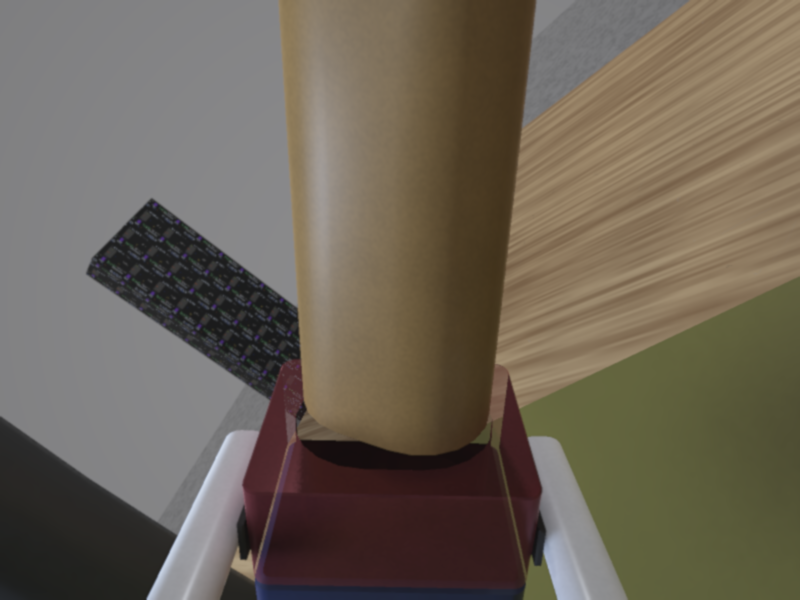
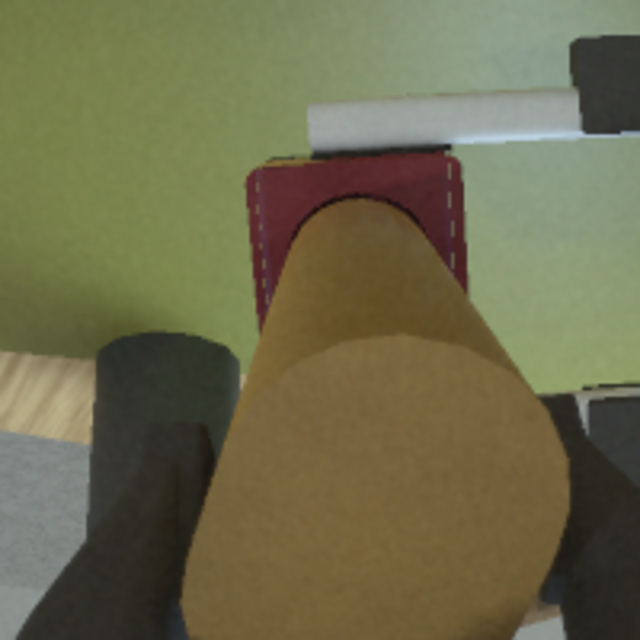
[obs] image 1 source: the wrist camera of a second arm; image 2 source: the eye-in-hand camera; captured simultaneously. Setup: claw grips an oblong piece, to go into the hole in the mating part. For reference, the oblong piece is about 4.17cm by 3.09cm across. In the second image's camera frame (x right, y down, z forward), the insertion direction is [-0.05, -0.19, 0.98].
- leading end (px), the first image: (395, 399)
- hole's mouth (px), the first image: (394, 417)
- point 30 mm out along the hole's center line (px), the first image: (396, 295)
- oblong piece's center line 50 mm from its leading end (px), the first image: (400, 176)
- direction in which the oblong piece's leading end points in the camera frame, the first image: [-0.02, 0.89, 0.45]
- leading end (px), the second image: (351, 295)
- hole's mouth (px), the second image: (362, 293)
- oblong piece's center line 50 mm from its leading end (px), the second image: (356, 358)
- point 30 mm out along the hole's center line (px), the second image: (366, 325)
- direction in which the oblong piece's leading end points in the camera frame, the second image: [-0.05, -0.19, 0.98]
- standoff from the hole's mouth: 3.0 mm
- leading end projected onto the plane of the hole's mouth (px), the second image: (350, 292)
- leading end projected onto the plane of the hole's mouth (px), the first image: (395, 410)

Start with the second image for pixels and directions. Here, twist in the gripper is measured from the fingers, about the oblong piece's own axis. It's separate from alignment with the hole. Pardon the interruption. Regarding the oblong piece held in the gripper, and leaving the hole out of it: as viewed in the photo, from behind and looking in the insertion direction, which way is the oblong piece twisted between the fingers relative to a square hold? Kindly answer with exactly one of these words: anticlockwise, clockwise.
clockwise

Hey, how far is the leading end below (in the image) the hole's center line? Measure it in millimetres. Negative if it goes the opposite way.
-0.1

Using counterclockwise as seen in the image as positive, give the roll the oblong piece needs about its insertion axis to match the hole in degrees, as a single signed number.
25

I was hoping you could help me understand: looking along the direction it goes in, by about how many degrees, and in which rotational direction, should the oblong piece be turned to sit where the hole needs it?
25° counterclockwise
